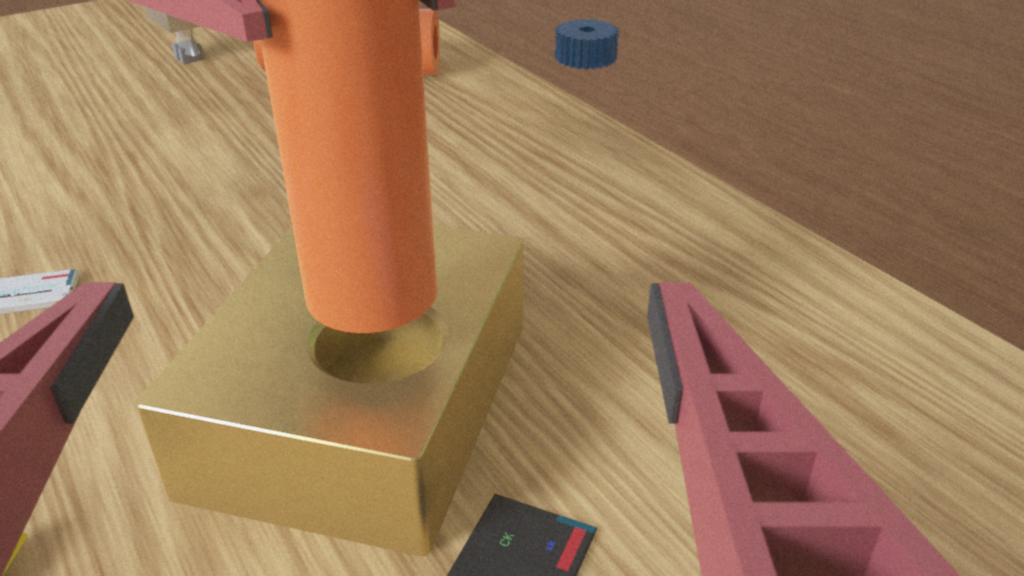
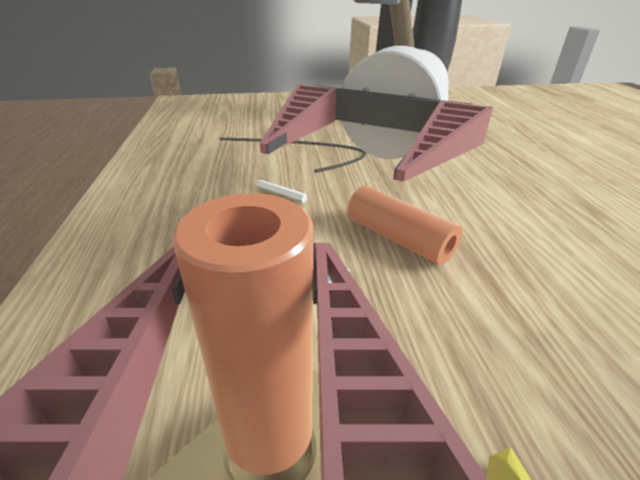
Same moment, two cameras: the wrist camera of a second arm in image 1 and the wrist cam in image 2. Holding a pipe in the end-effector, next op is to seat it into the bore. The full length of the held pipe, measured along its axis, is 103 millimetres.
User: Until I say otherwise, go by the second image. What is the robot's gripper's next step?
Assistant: It's lined up and straight, so guide it straight in.
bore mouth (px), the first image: [377, 336]
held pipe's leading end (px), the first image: [372, 292]
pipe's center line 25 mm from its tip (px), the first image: [363, 218]
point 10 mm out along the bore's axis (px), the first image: [374, 310]
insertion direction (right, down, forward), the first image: [0.01, 0.81, 0.58]
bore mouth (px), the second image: [270, 446]
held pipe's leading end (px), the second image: [267, 427]
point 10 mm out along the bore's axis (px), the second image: [268, 435]
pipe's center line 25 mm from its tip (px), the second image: [263, 393]
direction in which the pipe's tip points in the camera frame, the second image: [0.00, 0.81, 0.59]
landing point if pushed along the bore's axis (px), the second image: [270, 447]
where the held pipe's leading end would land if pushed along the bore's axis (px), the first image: [377, 336]
